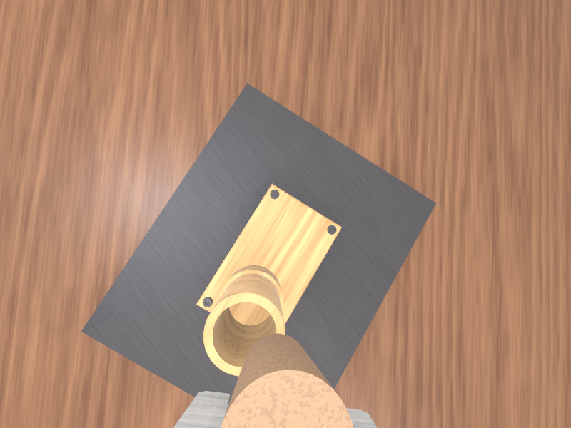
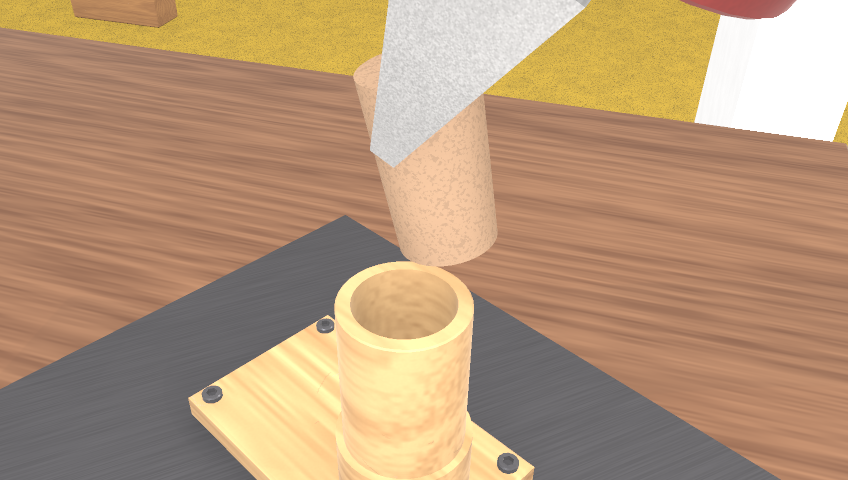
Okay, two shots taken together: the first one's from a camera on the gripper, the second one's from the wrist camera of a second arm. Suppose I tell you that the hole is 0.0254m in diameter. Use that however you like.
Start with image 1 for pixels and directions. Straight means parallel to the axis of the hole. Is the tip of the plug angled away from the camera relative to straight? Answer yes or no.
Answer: yes

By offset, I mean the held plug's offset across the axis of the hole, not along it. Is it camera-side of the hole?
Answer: No.

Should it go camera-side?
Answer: Yes.

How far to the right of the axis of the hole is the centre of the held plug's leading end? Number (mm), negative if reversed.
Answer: +12
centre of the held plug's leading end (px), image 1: (276, 369)
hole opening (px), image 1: (244, 334)
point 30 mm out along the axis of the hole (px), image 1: (235, 380)
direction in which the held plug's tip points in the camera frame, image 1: [-0.09, 0.25, 0.96]
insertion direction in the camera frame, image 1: [-0.08, 0.06, 1.00]
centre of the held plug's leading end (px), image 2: (448, 237)
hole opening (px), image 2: (404, 302)
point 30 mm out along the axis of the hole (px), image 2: (404, 193)
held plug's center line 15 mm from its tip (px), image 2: (438, 182)
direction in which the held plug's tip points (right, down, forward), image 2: [0.17, 0.83, 0.53]
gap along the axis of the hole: 12 mm
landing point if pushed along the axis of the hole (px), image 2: (446, 276)
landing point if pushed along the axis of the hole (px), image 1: (275, 353)

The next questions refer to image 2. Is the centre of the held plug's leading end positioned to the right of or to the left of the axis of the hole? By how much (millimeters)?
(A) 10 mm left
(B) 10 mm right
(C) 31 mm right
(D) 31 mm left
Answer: B

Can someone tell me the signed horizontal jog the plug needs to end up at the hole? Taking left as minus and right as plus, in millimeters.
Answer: -10 mm
